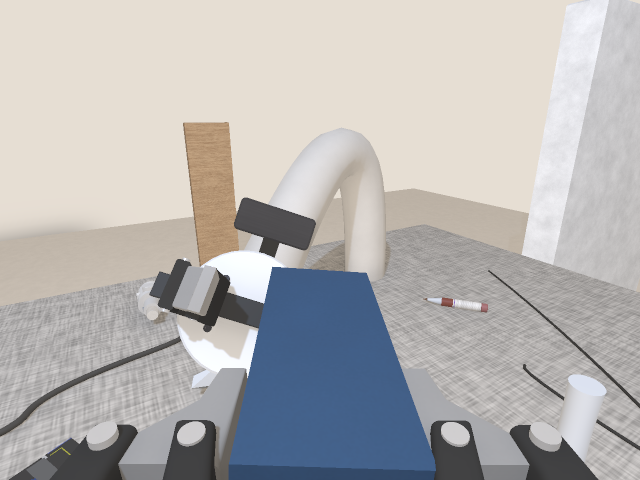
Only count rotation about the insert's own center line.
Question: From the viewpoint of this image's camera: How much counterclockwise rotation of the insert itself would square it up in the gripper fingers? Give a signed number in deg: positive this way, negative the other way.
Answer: 5
